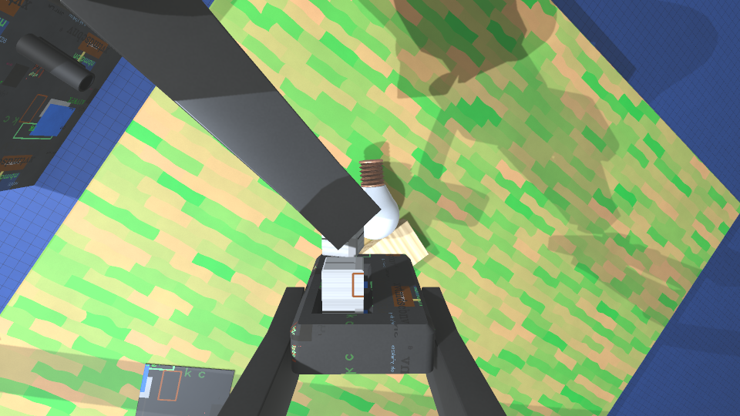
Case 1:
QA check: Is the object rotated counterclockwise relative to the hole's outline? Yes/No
No
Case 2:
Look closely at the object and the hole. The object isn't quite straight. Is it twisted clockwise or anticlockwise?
clockwise
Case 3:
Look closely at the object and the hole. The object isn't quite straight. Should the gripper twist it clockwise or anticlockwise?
anticlockwise
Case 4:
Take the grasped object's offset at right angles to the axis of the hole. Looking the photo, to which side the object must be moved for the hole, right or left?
Right
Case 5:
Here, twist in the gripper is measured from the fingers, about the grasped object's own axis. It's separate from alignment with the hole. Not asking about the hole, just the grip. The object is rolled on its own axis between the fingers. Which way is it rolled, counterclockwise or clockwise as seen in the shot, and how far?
Clockwise, 25.9°
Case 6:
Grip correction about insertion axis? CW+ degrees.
-25.9°
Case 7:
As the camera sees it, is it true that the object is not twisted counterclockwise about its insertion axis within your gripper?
Yes
